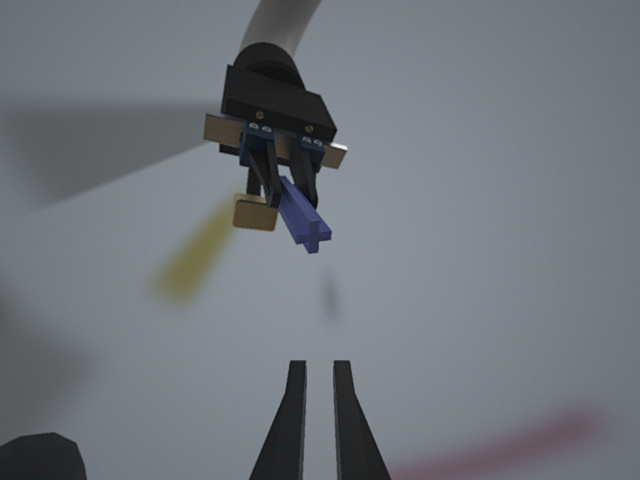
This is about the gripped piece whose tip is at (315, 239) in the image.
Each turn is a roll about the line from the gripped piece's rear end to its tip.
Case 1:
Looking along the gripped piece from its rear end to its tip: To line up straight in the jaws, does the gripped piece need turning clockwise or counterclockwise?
Counterclockwise

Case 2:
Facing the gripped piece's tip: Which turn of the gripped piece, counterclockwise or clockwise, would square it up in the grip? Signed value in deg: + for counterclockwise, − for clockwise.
-14
